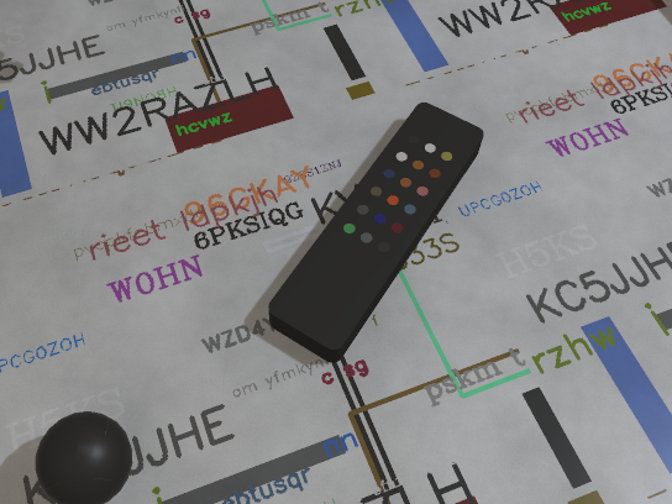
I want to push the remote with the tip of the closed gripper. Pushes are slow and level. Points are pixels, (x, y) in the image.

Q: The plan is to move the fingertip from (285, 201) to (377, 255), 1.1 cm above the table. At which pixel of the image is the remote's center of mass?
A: (381, 222)

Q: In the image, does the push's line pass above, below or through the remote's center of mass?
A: Below it

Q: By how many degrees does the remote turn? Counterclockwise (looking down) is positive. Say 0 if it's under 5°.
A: 22
